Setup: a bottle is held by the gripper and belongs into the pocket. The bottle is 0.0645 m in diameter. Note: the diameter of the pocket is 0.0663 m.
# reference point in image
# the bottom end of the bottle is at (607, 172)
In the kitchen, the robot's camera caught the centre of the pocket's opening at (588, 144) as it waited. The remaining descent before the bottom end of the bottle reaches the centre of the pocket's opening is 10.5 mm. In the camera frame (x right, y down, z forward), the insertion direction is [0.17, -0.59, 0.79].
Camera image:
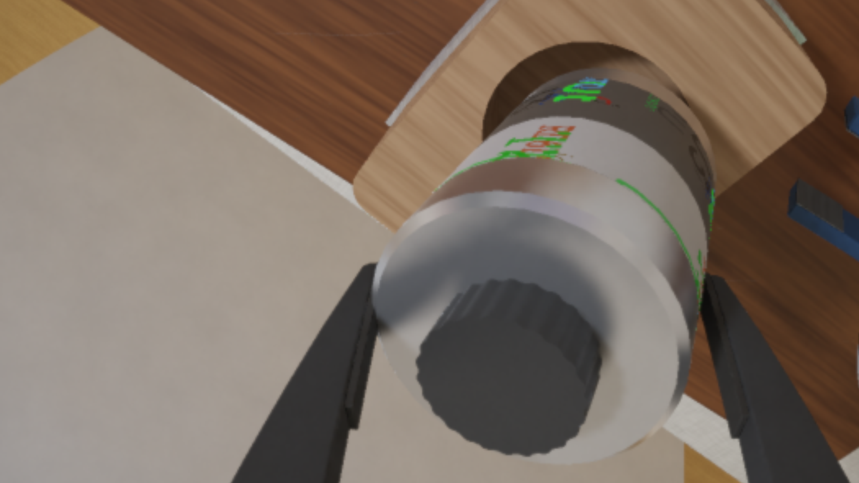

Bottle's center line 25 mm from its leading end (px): (590, 208)
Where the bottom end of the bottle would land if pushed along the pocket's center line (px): (608, 156)
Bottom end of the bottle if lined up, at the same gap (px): (586, 160)
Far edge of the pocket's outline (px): (579, 233)
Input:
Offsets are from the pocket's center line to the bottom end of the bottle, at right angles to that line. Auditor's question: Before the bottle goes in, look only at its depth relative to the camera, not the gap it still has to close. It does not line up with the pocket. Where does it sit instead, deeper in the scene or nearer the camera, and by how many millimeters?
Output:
Deeper in the scene, 3.2 mm
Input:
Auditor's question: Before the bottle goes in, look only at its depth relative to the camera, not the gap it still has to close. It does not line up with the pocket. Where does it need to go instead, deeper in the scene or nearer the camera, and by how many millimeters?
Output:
Nearer the camera, 3.2 mm
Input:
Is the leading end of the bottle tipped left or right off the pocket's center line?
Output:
Right
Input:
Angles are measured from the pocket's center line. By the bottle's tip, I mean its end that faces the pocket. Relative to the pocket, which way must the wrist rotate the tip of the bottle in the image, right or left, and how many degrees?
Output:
Left, 9.0 degrees
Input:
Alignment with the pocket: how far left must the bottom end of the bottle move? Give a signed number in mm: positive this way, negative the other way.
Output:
6.7
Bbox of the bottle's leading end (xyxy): [510, 73, 709, 261]
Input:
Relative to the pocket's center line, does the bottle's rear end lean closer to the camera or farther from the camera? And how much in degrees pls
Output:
4.2° closer
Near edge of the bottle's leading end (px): (619, 74)
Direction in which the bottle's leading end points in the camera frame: [0.32, -0.50, 0.80]
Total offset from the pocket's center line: 7.4 mm
